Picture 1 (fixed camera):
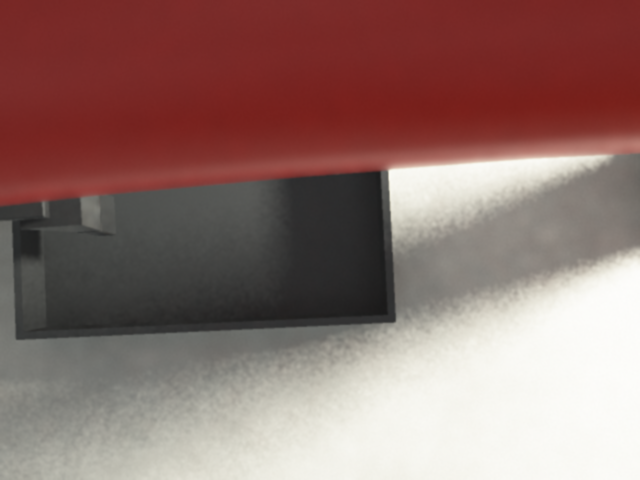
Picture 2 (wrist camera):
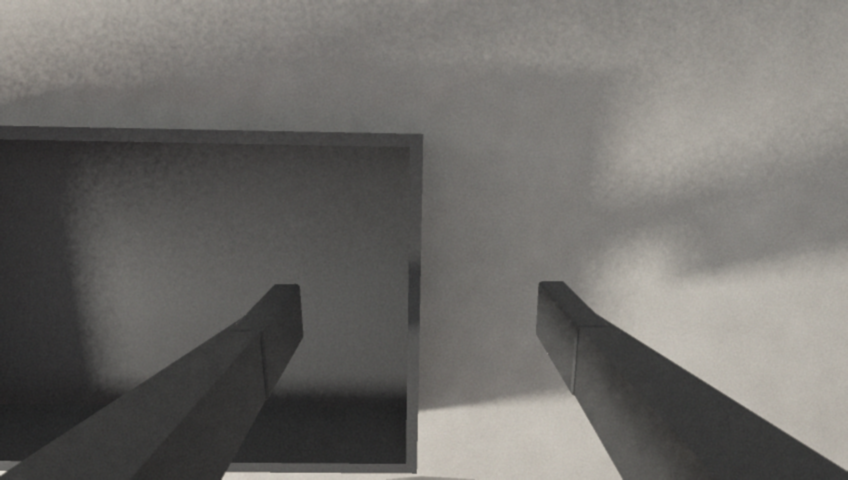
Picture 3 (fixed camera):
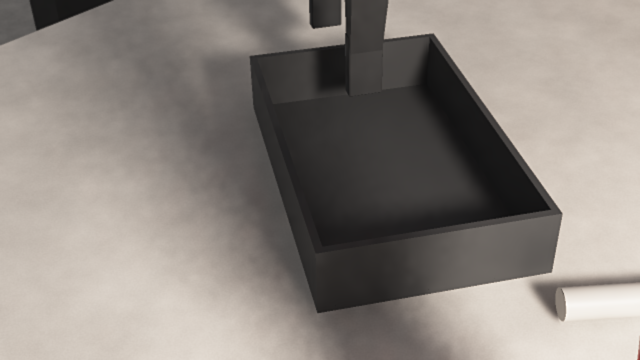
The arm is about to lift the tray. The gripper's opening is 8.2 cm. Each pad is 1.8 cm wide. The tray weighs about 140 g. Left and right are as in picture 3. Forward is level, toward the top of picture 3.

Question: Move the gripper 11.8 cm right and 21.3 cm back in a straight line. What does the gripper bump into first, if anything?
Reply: The tray
